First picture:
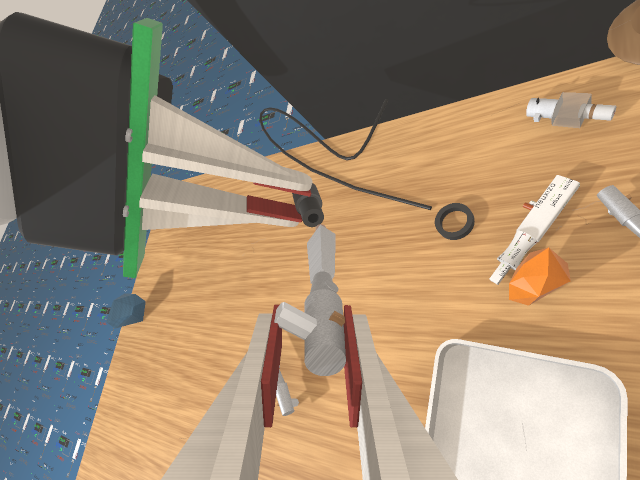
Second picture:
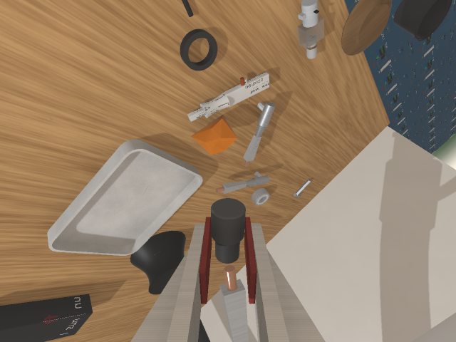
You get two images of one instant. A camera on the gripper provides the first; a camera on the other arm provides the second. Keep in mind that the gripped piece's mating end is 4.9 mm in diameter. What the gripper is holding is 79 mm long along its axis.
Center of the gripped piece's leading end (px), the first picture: (320, 229)
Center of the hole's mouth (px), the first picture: (313, 218)
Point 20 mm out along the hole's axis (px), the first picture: (322, 244)
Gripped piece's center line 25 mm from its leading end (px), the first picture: (321, 255)
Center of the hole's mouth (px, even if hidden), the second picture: (227, 254)
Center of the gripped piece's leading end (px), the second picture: (229, 268)
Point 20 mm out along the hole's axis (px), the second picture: (226, 286)
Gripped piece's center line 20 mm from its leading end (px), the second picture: (235, 306)
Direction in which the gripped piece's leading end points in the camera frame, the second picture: [-0.13, -0.96, -0.25]
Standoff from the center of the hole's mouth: 9.8 mm
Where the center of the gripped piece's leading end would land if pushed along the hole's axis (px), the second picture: (229, 251)
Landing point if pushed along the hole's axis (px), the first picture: (316, 216)
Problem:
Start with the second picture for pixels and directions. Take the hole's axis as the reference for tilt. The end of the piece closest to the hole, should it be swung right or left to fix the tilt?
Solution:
It should be swung right.
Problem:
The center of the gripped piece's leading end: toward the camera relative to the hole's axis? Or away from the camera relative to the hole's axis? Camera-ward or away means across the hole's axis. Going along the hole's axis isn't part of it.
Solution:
Away
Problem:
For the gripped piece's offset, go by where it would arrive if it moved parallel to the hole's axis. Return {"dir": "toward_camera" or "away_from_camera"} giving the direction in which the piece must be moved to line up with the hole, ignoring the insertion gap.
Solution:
{"dir": "toward_camera"}
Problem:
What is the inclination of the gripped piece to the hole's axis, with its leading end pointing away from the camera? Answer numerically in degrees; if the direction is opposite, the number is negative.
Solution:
14
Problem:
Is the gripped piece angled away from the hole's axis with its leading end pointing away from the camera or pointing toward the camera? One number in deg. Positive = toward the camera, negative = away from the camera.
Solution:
-14
